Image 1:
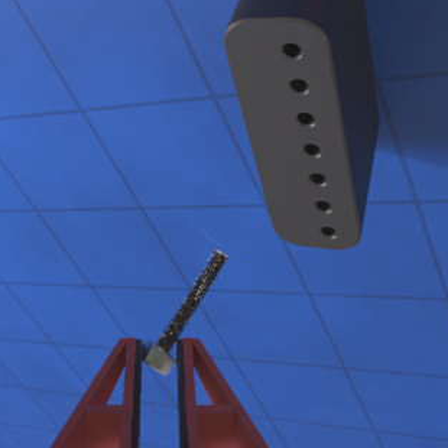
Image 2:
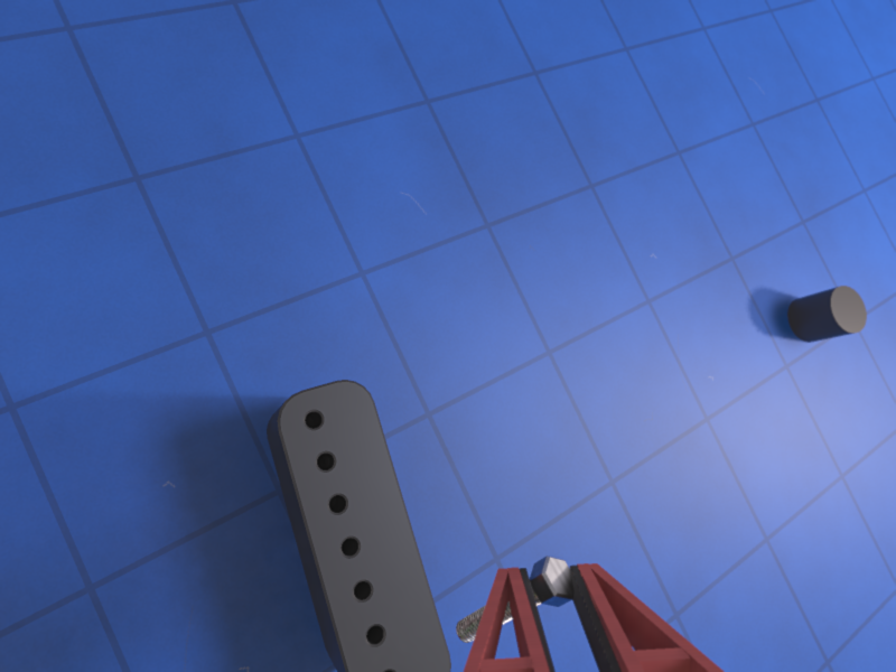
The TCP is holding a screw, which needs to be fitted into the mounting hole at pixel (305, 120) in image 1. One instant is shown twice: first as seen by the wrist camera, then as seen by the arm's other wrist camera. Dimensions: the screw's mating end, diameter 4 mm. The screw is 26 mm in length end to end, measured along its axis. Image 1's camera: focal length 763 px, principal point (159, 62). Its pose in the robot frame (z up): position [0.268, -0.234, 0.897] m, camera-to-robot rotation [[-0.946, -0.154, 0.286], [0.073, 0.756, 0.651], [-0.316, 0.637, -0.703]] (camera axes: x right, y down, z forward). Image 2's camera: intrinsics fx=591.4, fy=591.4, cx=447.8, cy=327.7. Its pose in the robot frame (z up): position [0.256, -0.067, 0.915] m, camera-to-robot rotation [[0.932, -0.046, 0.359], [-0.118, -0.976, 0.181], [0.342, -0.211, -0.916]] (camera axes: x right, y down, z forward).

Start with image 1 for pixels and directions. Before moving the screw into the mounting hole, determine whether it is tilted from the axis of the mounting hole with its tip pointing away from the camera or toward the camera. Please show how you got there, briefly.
If it were straight, the screw would be seen about 57° from end-on
It's seen about 87° from end-on
Its tail end leans 87 - 57 = 30° away from the camera, so its tip points toward the camera
Answer: Toward

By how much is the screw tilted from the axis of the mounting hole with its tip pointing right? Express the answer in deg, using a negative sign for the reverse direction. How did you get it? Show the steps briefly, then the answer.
Tip at (222, 253)
20 mm back along its center line: (168, 338)
If it were straight, that would be at (195, 339)
The difference has a component of 28.4 px left
At about 5.2 px/mm, that's 28.4 / 5.2 = 5.5 mm
Its tail end leans asin(5.5 / 20) = 16° that way, so its tip points right
Answer: 16

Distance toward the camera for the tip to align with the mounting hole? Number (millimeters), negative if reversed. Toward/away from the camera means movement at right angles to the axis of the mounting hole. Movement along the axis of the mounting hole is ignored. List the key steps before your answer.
Image 1: tip at (222, 253), mounting hole at (305, 120)
Image 2: tip at (464, 631), mounting hole at (362, 591)
Let g be the gap along the axis, d the offset away from image 1's camera, and s the offset to the right in image 1
s ≈ -9.3 mm
In image 1 it looks 30.9 mm out along the axis: 0.71 g + 0.7 d + 0.02 s = 30.9
In image 2 it looks 18.4 mm out along the axis: 0.28 g - 0.62 d - 0.74 s = 18.4
Solving: g = 43.0 mm, d = 0.8 mm
Answer: 0.8
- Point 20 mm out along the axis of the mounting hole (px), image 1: (289, 181)
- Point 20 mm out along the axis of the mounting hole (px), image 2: (382, 609)
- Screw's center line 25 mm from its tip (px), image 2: (556, 579)
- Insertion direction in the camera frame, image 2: [-0.34, 0.21, 0.92]
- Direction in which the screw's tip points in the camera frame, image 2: [-0.56, 0.61, 0.56]
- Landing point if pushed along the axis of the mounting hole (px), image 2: (400, 586)
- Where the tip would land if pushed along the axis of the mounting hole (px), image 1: (267, 111)

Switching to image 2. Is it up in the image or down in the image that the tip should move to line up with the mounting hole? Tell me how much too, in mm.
Down, 0.5 mm

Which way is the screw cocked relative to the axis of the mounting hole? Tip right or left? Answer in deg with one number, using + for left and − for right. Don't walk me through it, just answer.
17

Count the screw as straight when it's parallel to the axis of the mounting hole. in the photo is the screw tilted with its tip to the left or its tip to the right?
left
